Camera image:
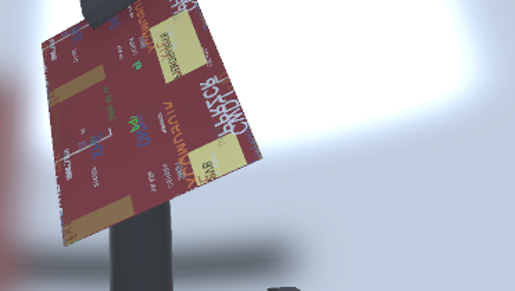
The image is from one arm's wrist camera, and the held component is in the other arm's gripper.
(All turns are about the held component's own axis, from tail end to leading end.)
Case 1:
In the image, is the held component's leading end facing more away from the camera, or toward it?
Toward
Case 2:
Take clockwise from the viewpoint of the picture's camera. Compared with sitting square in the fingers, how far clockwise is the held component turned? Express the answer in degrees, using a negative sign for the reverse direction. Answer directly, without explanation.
5.2
